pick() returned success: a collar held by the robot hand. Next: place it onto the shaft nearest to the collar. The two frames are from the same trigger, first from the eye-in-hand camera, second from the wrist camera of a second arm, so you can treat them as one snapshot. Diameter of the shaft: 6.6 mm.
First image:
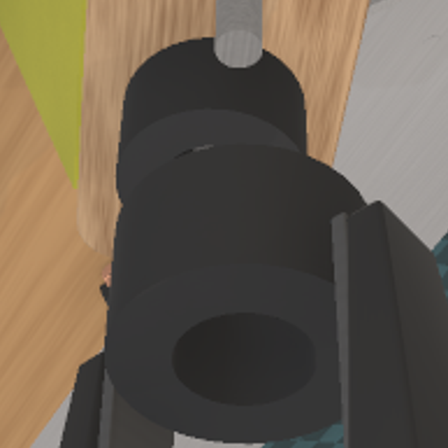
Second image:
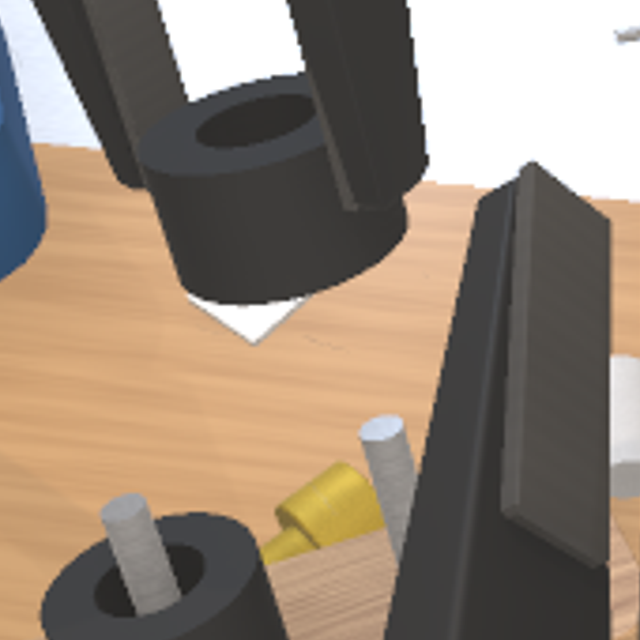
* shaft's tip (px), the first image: (238, 49)
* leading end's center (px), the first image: (245, 240)
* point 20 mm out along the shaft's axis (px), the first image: (238, 144)
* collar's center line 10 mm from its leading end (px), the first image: (244, 301)
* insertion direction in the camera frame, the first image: [0.00, -0.77, 0.64]
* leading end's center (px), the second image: (294, 246)
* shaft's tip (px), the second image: (381, 428)
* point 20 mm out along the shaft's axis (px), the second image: (347, 310)
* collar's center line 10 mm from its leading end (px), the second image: (275, 181)
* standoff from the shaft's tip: 32.3 mm
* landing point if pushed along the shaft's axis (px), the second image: (352, 442)
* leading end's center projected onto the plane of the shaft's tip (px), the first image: (245, 75)
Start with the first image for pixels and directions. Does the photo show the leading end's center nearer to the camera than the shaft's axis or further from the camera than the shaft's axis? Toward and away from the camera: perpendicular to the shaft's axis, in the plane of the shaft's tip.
further
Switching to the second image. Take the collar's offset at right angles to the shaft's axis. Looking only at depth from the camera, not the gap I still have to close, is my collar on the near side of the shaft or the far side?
It's on the near side.
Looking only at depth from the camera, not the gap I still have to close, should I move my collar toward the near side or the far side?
Toward the far side.
